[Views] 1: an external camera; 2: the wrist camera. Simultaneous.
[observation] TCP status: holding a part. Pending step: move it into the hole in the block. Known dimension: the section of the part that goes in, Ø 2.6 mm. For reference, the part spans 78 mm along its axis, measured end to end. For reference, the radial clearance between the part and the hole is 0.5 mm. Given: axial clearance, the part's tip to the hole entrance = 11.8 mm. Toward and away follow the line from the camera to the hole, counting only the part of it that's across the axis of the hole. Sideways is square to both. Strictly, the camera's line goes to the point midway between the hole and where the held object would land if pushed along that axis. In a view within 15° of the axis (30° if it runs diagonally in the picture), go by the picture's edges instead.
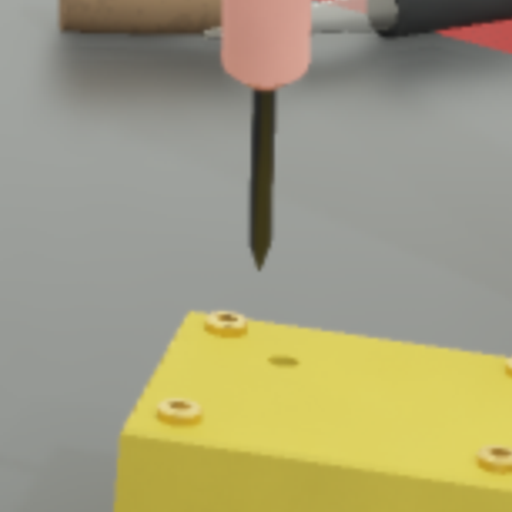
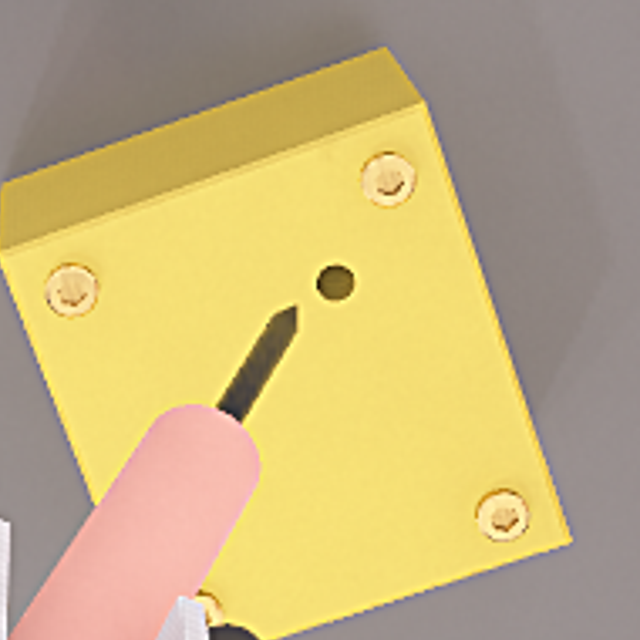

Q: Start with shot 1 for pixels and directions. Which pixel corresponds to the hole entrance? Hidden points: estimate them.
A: (283, 361)

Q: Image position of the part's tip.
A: (259, 269)

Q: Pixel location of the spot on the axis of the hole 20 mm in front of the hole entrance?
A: (300, 192)

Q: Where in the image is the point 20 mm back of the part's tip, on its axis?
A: (263, 125)

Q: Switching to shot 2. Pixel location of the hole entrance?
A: (335, 283)

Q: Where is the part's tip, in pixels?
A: (295, 306)

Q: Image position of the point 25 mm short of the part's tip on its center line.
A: (215, 437)

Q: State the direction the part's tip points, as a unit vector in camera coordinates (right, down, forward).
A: [0.36, -0.37, 0.85]

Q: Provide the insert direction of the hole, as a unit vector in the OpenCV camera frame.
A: [0.02, -0.27, 0.96]

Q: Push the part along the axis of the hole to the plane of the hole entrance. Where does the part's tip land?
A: (282, 266)

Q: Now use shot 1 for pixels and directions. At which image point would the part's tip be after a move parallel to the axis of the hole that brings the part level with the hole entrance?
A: (250, 369)

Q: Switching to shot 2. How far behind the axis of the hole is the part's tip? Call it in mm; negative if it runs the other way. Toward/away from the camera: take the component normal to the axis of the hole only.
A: -3.3

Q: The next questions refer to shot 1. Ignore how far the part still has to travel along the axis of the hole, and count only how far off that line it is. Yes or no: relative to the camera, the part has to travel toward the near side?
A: No

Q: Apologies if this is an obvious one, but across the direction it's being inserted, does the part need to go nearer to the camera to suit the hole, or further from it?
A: further

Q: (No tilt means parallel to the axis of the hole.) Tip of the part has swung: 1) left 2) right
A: 2

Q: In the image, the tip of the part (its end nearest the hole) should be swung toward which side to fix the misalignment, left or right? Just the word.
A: left

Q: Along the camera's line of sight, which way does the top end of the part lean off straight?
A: Toward the camera

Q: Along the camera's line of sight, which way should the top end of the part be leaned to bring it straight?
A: Away from the camera
